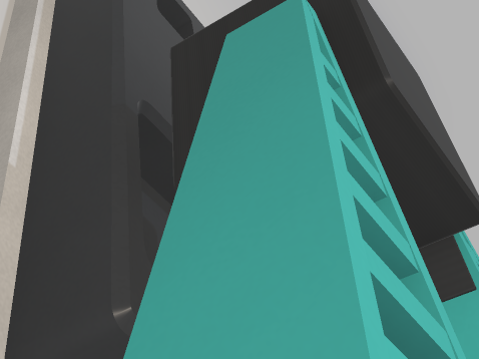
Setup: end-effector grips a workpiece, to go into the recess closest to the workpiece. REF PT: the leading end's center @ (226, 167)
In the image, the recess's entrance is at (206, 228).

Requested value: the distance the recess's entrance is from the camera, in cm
14.6 cm
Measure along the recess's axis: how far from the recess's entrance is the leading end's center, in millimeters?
12.3 mm
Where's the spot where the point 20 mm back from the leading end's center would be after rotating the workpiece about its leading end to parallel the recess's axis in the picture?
(316, 117)
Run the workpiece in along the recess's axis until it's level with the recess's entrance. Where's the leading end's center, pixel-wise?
(174, 196)
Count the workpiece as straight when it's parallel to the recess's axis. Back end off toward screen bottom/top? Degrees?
Toward screen bottom, 2°
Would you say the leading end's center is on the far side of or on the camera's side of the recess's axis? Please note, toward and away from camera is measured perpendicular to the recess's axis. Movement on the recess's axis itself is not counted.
camera's side
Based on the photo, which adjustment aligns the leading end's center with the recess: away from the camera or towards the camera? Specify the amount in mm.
7.7 mm away
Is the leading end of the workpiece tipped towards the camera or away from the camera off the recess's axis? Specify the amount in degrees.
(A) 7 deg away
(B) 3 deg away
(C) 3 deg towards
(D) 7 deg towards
B
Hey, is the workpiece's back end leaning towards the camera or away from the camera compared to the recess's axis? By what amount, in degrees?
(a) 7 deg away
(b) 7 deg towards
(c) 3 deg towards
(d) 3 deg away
c
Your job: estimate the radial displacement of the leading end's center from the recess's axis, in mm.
11.4
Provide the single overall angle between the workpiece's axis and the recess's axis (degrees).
4
